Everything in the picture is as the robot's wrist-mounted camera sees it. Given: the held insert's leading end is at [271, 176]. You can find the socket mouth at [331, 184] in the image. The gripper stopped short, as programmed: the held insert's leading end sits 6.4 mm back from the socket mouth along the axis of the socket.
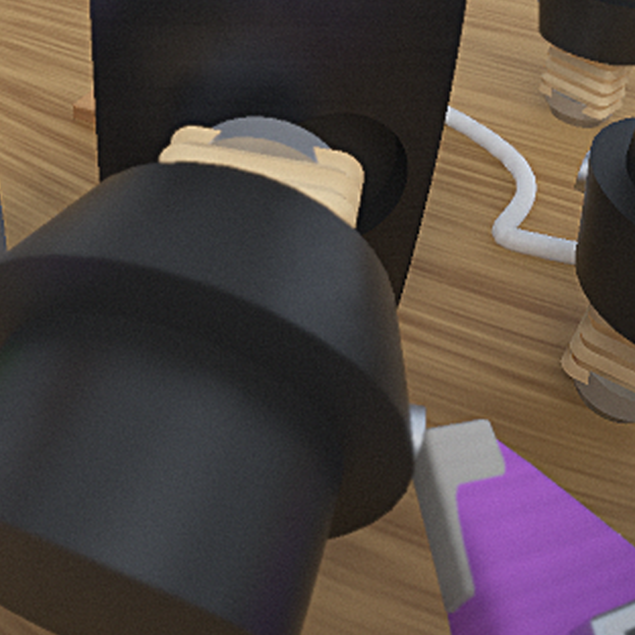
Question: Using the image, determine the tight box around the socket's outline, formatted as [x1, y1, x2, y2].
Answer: [250, 113, 408, 246]

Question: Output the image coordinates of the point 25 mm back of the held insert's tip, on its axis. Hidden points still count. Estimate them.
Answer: [232, 275]

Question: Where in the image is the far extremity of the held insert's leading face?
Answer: [286, 227]

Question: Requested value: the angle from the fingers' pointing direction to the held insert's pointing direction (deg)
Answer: 20

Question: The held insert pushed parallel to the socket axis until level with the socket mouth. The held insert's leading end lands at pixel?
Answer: [266, 156]

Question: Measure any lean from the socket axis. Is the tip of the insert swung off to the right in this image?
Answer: Yes.

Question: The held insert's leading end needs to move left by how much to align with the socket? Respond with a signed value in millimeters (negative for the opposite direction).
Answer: -9.7

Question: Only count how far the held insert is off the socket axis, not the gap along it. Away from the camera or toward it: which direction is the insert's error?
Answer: Toward the camera.
